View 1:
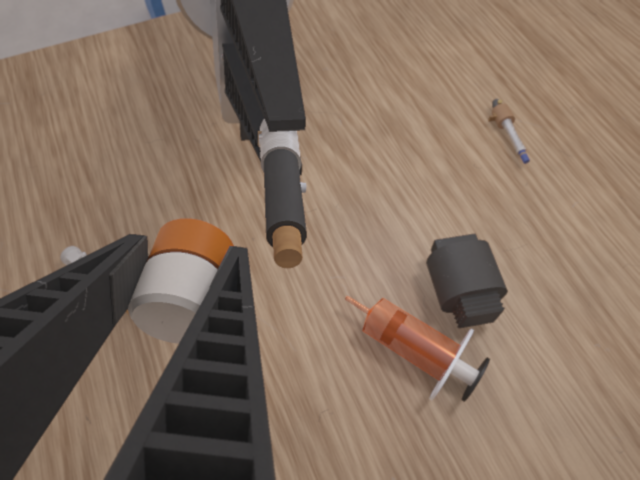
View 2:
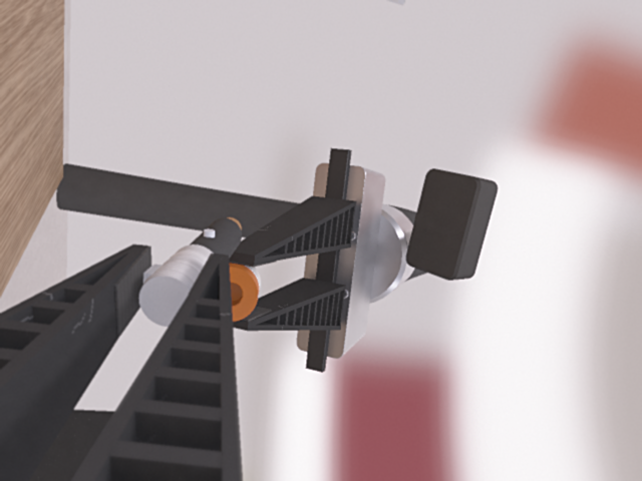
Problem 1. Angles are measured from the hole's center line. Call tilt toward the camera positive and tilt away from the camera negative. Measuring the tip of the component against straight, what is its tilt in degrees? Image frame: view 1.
+7°
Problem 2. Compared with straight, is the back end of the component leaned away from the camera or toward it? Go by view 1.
Away from the camera
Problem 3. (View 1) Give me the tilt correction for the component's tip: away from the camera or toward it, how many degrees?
Away from the camera, 7°
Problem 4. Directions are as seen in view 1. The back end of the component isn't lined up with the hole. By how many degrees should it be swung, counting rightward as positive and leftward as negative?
+9°
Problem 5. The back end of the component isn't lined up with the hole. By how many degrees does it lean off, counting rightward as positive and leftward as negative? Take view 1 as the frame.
-9°
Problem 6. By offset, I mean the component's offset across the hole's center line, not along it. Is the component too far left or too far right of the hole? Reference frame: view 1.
right
